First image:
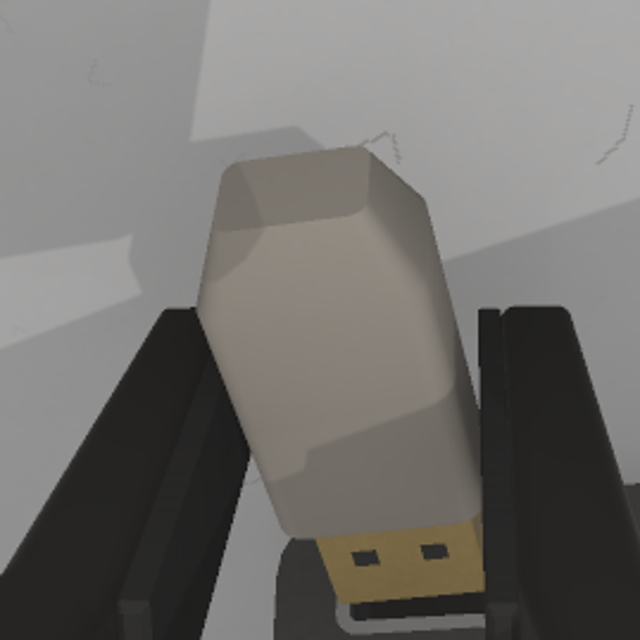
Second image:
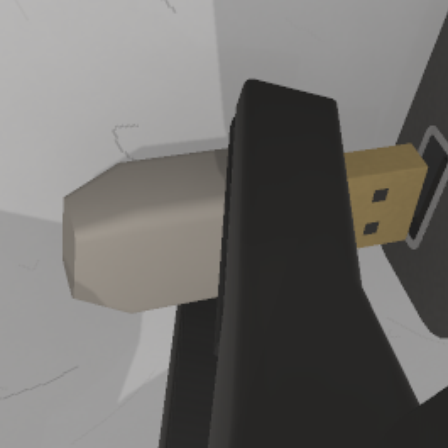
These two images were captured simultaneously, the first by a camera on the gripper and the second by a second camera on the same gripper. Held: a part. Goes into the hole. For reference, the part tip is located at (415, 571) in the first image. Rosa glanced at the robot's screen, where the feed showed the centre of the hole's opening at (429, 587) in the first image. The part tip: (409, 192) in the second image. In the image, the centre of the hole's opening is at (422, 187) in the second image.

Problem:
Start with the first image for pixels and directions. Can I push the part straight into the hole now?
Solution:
Not yet. Tilt the part's back end 9° to the right and 5° further from the camera, pivoting on its tip. Twist it 4° anticlockwise, as seen from its back end. Shift the part 1 mm to the right. Then push it straight in.
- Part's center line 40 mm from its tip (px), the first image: (295, 197)
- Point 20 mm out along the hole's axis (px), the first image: (421, 398)
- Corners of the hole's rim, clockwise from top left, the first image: (349, 563), (505, 554), (513, 611), (350, 621)
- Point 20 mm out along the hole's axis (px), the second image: (269, 181)
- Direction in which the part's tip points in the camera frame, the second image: [0.93, -0.10, 0.37]
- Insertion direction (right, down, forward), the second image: [0.92, 0.08, 0.38]
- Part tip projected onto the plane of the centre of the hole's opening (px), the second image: (418, 192)
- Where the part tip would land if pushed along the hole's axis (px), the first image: (415, 582)
